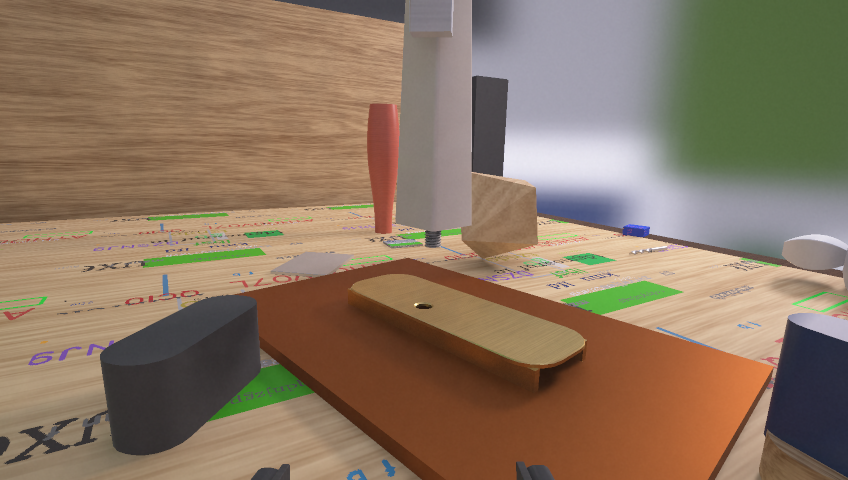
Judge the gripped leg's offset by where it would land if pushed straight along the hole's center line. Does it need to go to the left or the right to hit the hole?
left
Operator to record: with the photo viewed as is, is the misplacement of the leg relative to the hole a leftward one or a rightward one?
Rightward
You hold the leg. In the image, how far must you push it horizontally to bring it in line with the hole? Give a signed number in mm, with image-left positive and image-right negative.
+3.7 mm
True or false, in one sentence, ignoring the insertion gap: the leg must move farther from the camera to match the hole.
True, it must move farther from the camera.
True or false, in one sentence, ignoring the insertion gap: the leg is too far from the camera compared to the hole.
False, it is not too far from the camera.
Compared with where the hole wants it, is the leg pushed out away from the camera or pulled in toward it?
Pulled in
